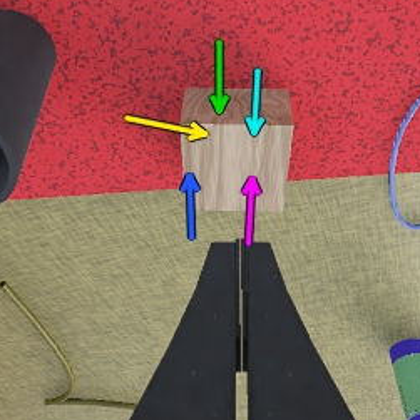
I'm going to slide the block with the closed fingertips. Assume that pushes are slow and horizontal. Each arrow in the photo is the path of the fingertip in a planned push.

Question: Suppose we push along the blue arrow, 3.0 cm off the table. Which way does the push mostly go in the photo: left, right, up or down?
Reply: up

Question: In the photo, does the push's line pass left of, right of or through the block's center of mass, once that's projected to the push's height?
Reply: Left of it

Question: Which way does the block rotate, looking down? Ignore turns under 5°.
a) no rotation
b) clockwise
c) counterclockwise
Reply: b
